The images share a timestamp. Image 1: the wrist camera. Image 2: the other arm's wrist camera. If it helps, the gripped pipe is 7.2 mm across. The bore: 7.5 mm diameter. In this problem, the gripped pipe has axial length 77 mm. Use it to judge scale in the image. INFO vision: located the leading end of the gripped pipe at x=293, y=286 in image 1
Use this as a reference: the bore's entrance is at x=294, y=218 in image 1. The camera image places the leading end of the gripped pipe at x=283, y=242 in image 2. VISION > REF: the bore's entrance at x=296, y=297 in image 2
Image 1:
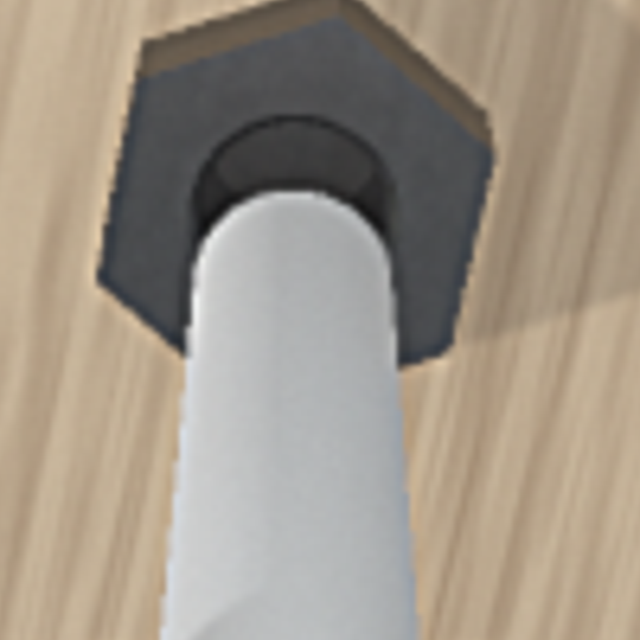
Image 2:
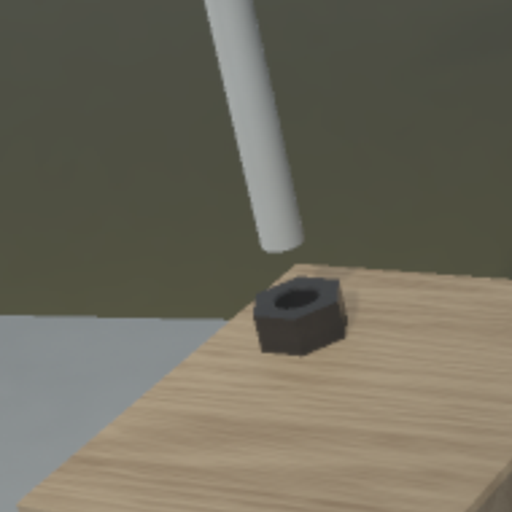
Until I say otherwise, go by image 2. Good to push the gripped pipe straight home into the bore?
Yes. It's lined up and straight, so guide it straight in.
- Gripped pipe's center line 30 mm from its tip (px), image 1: x=290, y=564
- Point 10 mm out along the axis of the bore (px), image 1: x=294, y=287
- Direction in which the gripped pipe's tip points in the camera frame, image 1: [-0.03, -0.31, 0.95]
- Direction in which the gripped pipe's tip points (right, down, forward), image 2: [0.23, 0.85, 0.48]
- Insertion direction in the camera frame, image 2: [0.23, 0.85, 0.48]
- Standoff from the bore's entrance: 10 mm
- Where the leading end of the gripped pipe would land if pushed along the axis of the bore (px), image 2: x=295, y=297
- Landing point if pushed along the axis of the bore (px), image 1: x=293, y=216
